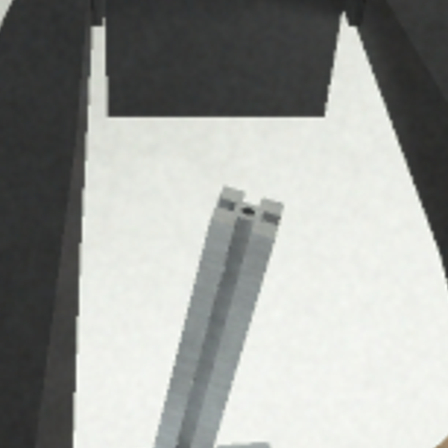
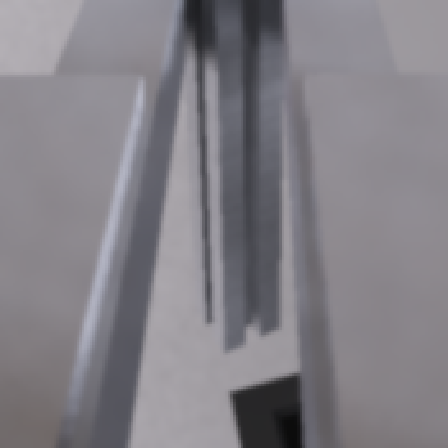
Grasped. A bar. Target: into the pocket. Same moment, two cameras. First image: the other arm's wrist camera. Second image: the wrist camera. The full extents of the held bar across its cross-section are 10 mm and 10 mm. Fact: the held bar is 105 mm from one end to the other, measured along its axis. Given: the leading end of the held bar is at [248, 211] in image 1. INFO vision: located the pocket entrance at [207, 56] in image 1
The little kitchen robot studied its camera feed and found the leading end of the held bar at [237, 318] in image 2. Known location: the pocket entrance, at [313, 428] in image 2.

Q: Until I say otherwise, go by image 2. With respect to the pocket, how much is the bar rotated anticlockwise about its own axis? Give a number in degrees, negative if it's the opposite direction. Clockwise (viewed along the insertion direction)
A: +19

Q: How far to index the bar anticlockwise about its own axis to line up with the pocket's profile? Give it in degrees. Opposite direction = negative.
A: -19

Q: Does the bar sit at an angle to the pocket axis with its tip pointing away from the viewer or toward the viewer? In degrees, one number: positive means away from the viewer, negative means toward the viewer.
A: +8

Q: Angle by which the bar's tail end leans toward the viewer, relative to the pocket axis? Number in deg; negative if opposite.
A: +8

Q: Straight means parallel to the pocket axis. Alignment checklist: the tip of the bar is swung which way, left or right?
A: left

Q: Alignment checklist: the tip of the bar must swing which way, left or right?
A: right

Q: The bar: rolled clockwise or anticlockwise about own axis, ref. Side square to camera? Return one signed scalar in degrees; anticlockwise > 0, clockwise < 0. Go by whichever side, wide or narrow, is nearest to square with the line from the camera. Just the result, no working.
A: +27

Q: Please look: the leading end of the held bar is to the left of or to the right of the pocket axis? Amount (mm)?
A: Left, 7.9 mm

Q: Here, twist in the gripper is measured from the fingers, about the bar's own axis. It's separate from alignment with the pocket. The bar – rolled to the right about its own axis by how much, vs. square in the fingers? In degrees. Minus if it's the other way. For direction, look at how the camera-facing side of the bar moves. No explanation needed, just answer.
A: +29

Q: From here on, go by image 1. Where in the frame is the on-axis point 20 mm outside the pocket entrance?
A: [199, 170]

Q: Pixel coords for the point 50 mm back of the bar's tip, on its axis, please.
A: [186, 436]

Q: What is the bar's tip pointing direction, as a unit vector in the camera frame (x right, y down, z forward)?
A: [0.17, -0.89, -0.43]

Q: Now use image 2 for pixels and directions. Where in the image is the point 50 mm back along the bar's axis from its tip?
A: [233, 77]

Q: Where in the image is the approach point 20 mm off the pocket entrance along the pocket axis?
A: [294, 346]

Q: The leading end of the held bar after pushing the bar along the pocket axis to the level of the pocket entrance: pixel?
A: [269, 439]

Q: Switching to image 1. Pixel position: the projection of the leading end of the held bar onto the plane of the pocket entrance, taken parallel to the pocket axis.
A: [266, 55]

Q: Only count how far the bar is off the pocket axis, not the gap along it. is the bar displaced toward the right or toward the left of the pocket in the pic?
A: toward the right

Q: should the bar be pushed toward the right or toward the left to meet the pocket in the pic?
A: toward the left
